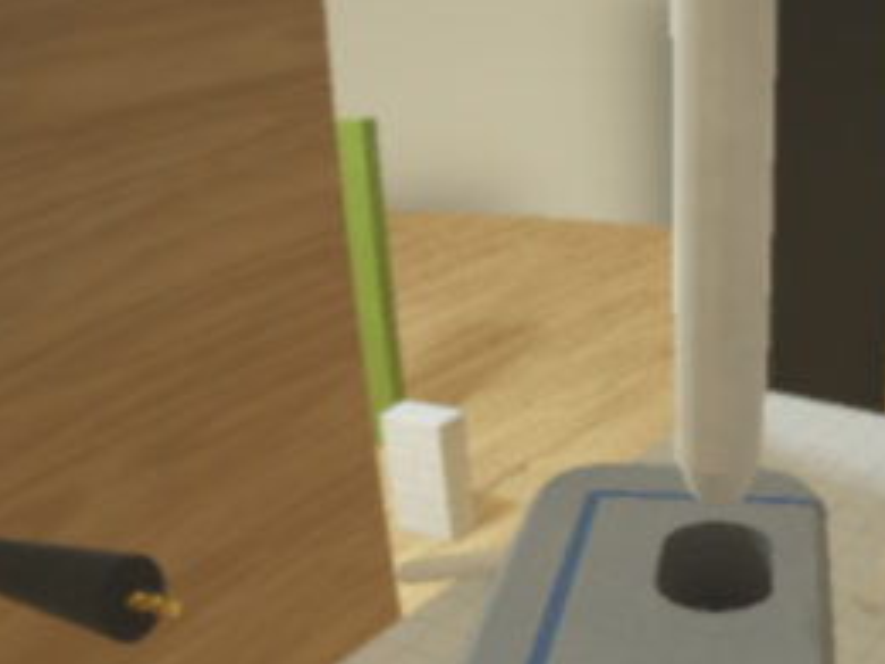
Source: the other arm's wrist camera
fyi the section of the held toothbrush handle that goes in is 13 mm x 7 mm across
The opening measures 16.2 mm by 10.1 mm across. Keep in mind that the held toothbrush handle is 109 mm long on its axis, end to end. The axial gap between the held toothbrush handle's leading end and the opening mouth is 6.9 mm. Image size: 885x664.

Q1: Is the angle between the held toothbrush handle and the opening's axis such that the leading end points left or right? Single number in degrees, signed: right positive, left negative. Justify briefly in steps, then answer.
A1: Leading end at [720, 485]
30 mm back along its center line: [724, 125]
If it were straight, that would be at [726, 125]
The difference has a component of 1.5 px left
At about 13.68 px/mm, that's 1.5 / 13.68 = 0.1 mm
Its rear end leans asin(0.1 / 30) = 0° that way
Answer: 0

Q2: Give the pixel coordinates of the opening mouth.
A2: [716, 563]

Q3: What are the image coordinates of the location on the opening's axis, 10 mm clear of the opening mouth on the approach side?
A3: [719, 456]

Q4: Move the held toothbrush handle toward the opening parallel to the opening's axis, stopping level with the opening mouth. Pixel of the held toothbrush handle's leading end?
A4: [718, 556]

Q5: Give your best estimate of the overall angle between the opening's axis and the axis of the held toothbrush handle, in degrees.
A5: 0°
